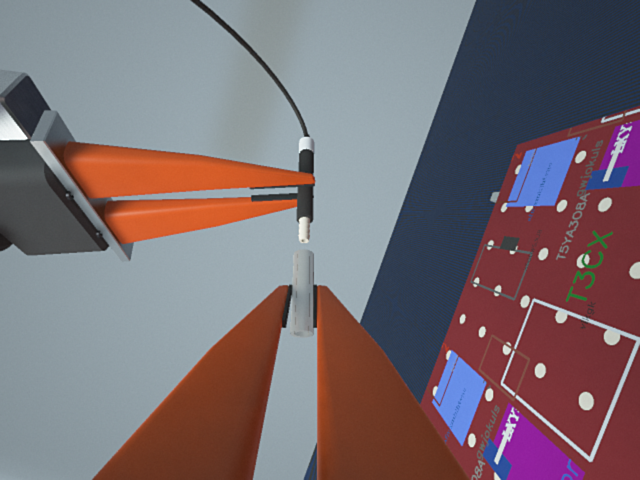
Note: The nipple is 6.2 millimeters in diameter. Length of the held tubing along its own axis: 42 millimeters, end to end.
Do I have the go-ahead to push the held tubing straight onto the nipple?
Yes. It's lined up and straight, so push it straight on.
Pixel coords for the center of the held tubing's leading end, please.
[303, 254]
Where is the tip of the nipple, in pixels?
[304, 240]
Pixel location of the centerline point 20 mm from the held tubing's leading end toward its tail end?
[302, 289]
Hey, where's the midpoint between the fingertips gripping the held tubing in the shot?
[303, 288]
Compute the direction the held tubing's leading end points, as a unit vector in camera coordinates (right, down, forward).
[0.01, -0.83, 0.56]
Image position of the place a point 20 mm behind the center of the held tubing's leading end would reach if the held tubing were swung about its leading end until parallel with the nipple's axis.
[302, 289]
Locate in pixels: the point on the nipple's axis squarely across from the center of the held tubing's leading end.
[303, 254]
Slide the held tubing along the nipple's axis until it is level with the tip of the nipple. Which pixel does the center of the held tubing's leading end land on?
[304, 240]
